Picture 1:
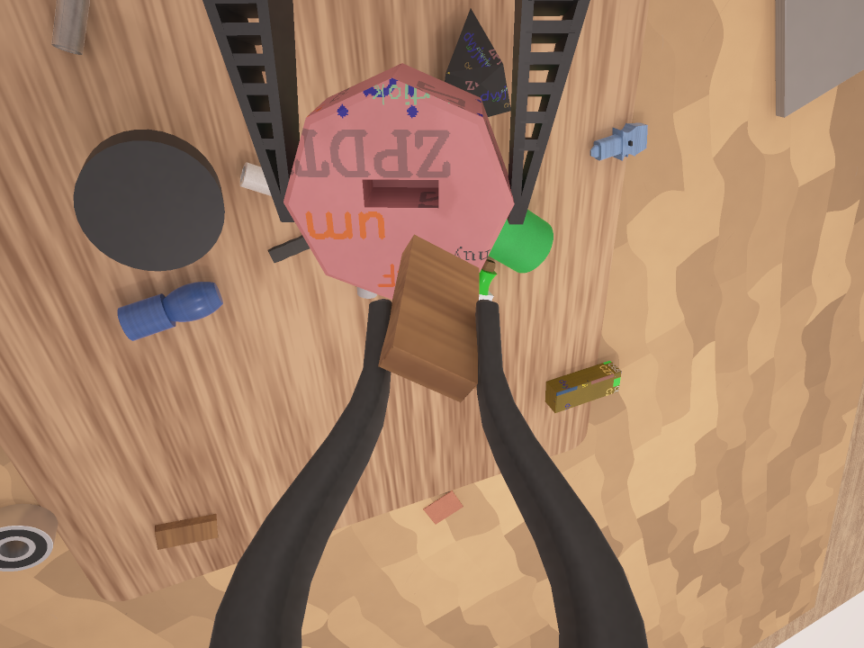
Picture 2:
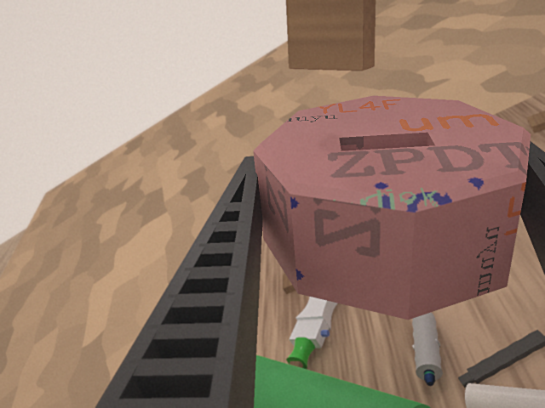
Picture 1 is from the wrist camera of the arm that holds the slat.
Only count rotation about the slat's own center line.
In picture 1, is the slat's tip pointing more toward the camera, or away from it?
Away
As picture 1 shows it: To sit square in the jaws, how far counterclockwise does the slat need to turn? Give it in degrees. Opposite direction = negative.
29
